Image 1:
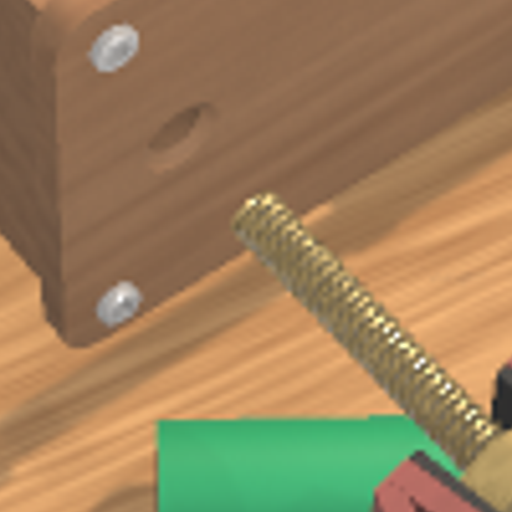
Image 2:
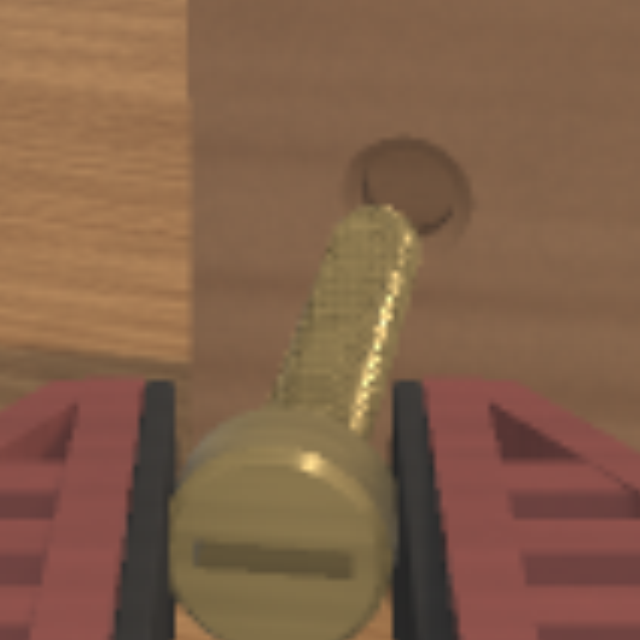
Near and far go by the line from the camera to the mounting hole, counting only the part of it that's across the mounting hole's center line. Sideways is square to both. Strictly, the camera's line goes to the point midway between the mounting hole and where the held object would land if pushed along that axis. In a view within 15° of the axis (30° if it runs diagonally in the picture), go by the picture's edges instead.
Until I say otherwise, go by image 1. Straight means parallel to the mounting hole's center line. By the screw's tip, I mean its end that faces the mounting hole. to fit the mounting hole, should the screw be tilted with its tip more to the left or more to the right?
right
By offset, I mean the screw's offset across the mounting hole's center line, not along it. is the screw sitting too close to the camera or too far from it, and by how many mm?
too close to the camera, 1.0 mm
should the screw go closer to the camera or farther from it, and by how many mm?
farther from the camera, 1.0 mm
